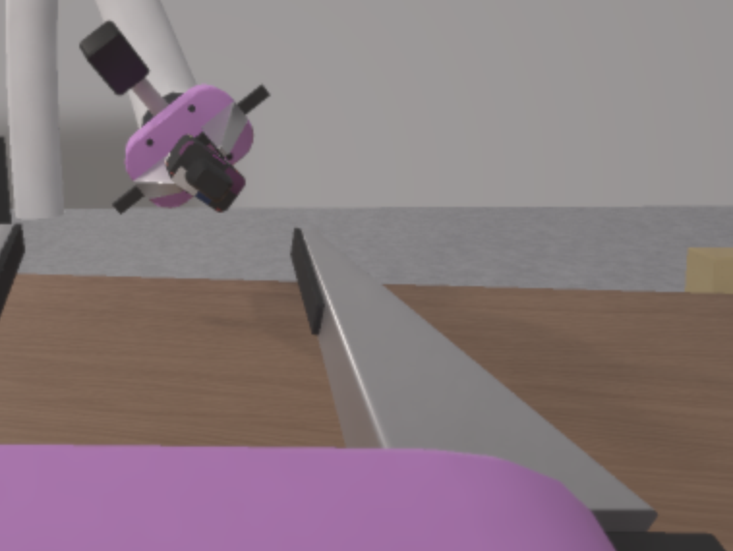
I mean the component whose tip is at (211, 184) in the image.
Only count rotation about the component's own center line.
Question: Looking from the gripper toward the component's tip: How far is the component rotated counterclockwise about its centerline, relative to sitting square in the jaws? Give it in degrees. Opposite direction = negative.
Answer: -15
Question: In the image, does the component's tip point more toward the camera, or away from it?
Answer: Toward
